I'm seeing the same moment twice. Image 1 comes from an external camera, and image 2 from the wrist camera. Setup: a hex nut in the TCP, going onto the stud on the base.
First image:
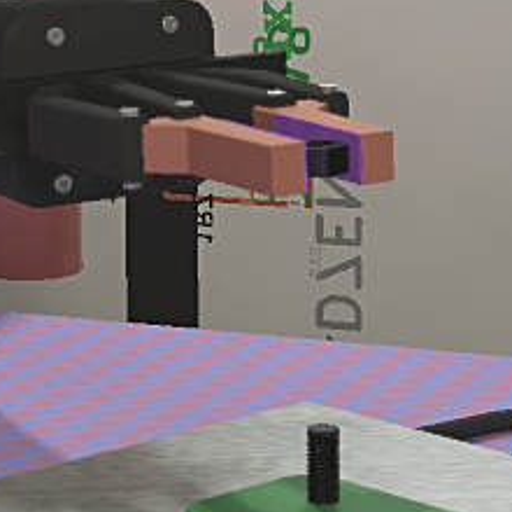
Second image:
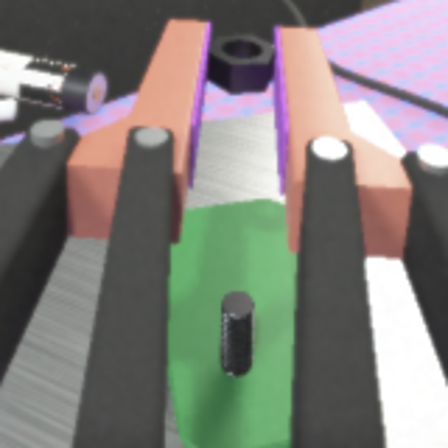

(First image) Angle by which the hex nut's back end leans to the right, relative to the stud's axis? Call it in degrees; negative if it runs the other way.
-1.8
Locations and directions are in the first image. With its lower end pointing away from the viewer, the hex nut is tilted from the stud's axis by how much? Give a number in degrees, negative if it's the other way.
1.1
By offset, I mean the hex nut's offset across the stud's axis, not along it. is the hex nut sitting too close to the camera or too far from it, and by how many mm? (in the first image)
too far from the camera, 3.1 mm
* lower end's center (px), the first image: (318, 172)
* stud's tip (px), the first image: (323, 427)
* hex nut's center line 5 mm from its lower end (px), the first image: (317, 151)
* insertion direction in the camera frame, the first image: [0.01, 0.99, 0.12]
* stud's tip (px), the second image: (237, 303)
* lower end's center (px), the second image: (240, 79)
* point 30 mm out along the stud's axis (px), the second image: (240, 191)
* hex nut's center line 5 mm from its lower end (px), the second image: (241, 57)
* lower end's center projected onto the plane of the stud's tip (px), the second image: (234, 314)
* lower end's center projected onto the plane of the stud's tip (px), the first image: (318, 423)
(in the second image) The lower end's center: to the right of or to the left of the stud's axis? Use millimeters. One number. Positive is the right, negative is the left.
-0.7
